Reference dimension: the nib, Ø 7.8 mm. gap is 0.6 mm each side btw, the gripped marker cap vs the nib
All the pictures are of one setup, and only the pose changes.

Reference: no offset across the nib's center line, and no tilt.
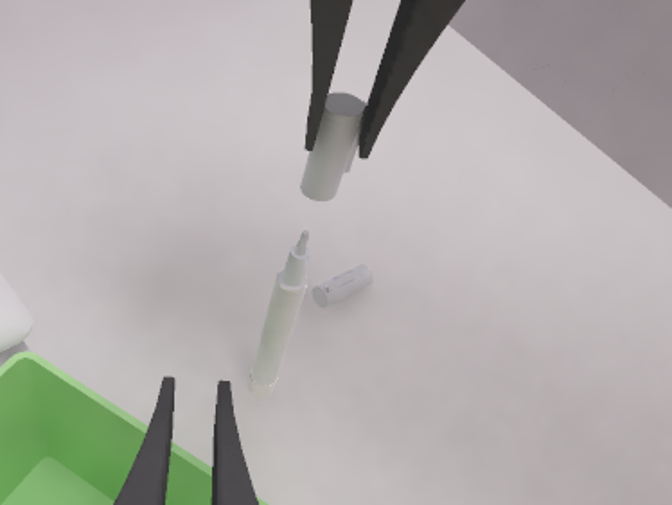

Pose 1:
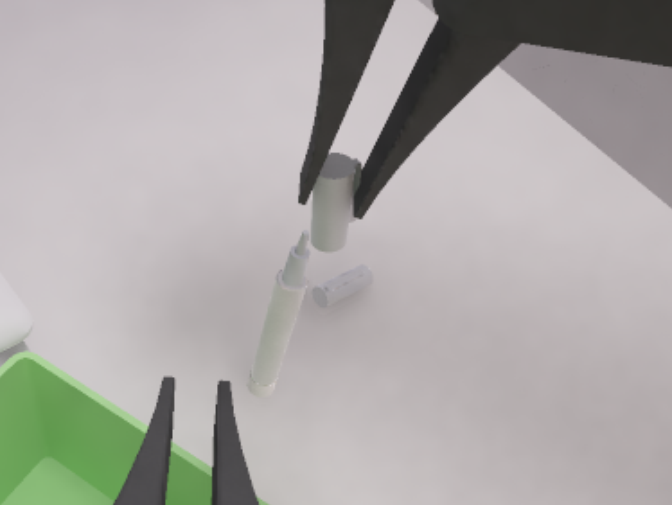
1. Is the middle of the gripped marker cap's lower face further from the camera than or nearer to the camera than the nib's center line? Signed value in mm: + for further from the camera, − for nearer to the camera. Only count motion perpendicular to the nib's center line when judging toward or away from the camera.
-5

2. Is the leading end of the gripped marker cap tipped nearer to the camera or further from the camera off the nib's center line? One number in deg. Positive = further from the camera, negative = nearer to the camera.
4

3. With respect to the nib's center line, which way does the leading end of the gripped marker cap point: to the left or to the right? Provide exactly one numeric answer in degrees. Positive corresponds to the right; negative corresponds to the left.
10
